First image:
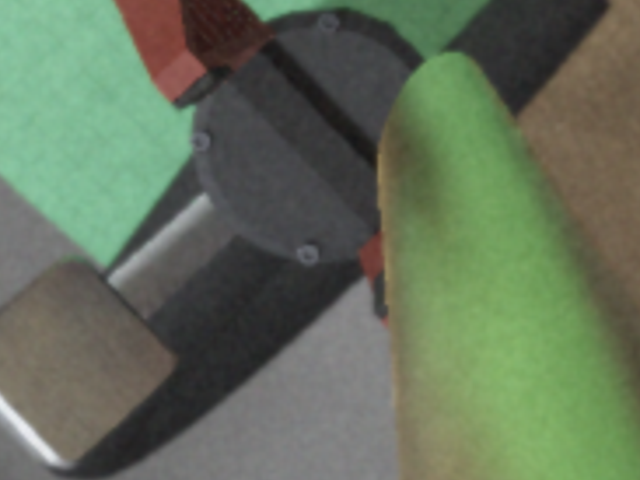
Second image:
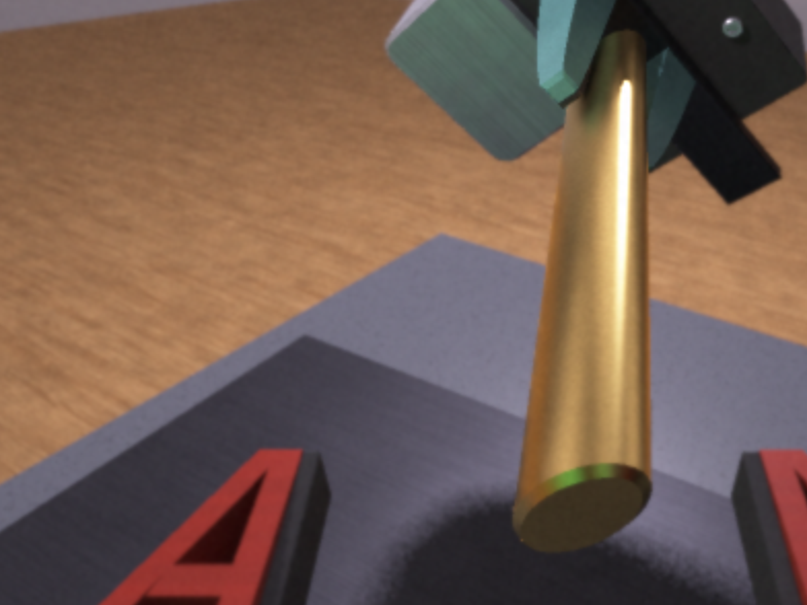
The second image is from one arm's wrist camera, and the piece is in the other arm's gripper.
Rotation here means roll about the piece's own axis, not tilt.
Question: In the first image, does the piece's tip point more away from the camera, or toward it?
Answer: away
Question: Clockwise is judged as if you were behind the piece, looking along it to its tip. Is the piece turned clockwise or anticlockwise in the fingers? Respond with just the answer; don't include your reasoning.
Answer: clockwise
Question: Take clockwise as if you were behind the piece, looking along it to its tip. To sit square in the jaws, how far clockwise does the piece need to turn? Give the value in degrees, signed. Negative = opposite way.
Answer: -17
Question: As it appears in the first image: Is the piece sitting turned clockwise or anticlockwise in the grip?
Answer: clockwise
